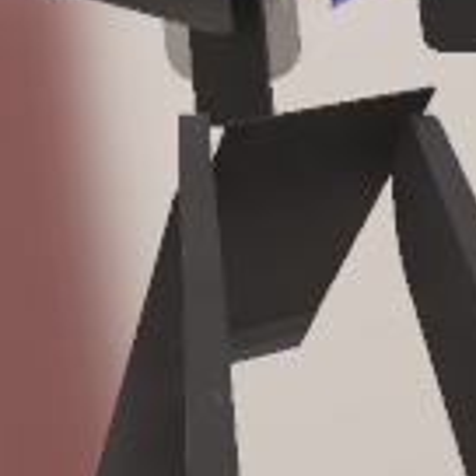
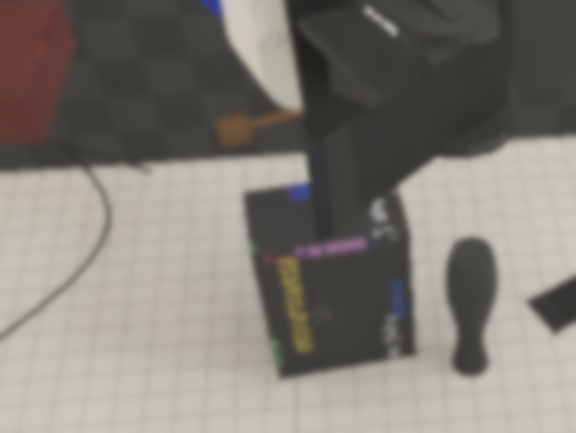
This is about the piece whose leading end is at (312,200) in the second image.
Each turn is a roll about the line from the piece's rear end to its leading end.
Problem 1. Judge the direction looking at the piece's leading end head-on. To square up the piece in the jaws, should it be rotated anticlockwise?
Yes
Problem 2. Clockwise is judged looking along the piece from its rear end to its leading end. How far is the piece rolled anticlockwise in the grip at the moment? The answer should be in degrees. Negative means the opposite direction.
18
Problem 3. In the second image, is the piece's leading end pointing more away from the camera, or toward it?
Toward
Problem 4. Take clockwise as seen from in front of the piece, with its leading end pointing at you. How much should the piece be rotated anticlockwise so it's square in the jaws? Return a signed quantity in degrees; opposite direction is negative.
18
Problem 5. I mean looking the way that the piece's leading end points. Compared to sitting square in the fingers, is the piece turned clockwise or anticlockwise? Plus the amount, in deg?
18° anticlockwise
